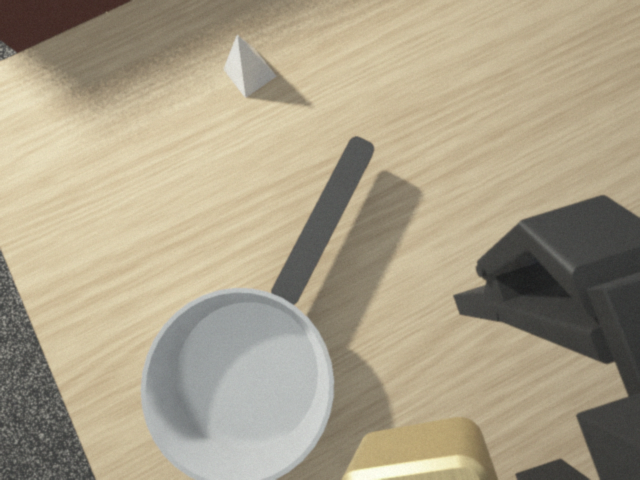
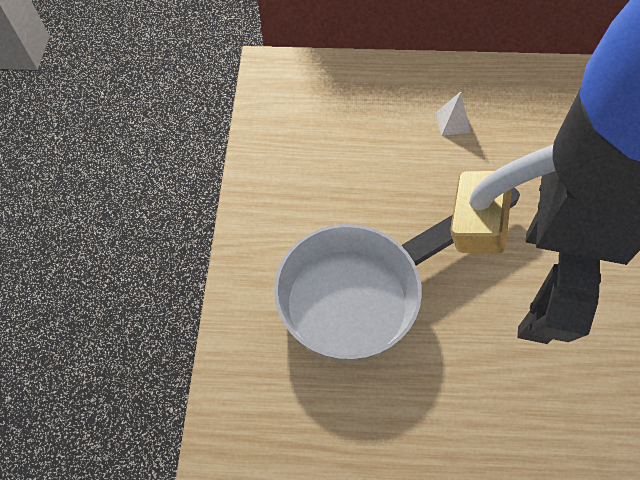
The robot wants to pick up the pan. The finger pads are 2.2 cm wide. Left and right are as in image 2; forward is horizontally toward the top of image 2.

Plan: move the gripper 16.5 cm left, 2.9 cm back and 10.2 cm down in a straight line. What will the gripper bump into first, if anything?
Nothing
